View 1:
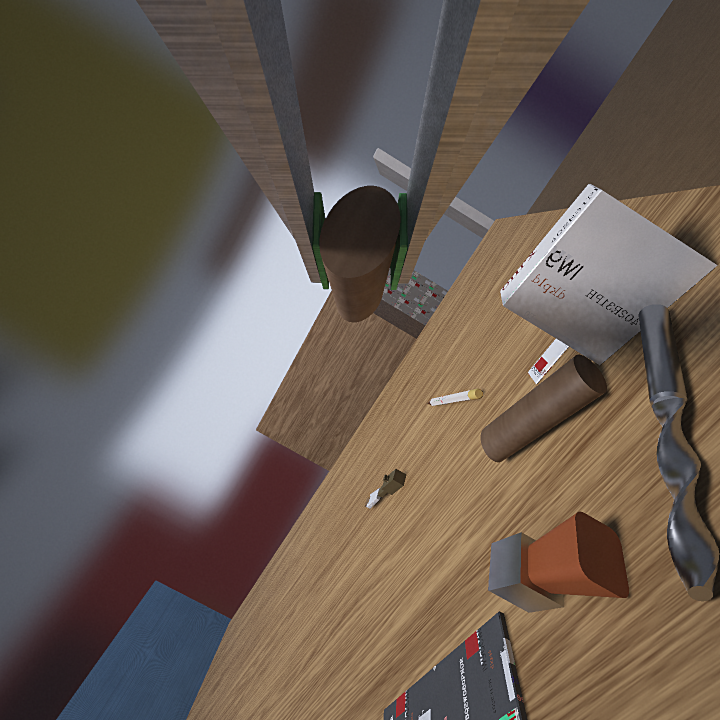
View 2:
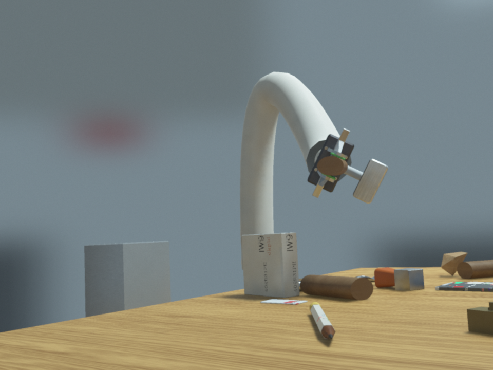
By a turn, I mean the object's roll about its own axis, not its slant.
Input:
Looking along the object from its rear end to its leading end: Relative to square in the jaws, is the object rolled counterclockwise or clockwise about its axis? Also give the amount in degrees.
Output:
30° clockwise

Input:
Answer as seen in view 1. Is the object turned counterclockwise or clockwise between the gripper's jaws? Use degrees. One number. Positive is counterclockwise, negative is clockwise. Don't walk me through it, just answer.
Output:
-30
